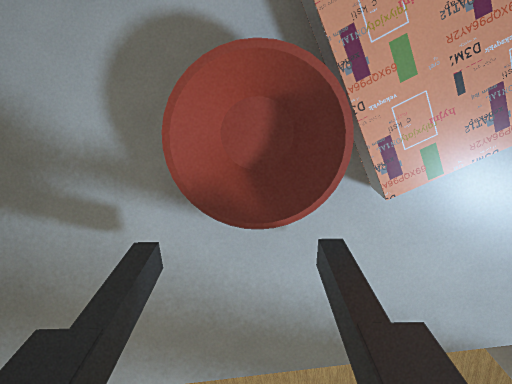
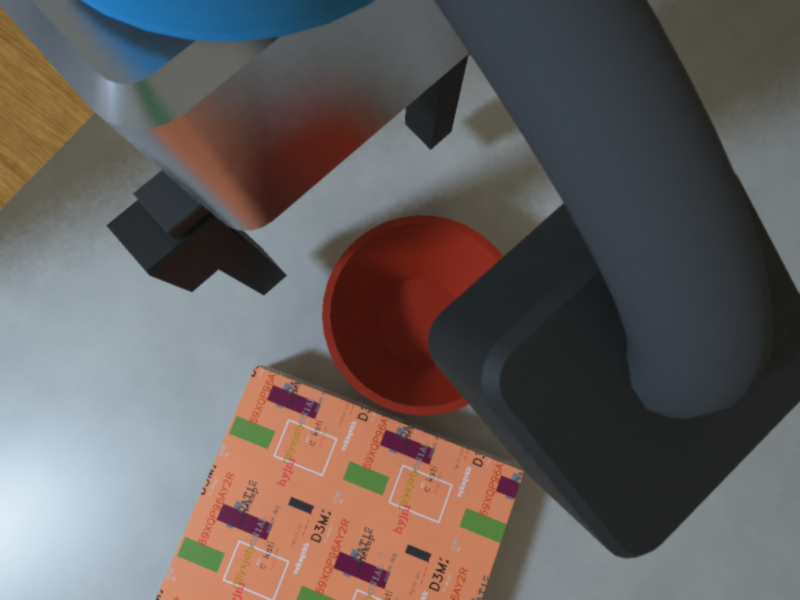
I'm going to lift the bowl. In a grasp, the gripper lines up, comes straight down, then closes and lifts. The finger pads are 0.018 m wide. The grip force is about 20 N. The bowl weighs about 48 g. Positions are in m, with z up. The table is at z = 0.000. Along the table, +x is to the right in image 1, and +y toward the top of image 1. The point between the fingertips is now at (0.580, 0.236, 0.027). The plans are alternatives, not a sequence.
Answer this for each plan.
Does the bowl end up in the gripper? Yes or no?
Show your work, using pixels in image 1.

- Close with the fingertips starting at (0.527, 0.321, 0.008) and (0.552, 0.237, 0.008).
Open fingertips: (133, 90) and (195, 235)
Their height above the table: 0.008 m
Way in: clear.
Between the pads: nothing. They close 0.002 m to the side of it.
Answer: No

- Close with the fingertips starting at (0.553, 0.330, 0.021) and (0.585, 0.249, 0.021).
Open fingertips: (173, 69) and (247, 228)
Their height above the table: 0.021 m
Way in: clear.
The fingers overlap it by 0.012 m from their tips.
Width at the pads: 0.079 m
Once gripped, the pads press on it about 20° from head-on.
Weight: about 48 g
Center of mass: (257, 138), 0.024 m horizontally from the middle of where it's gripped
The pads can hold that.
Answer: Yes
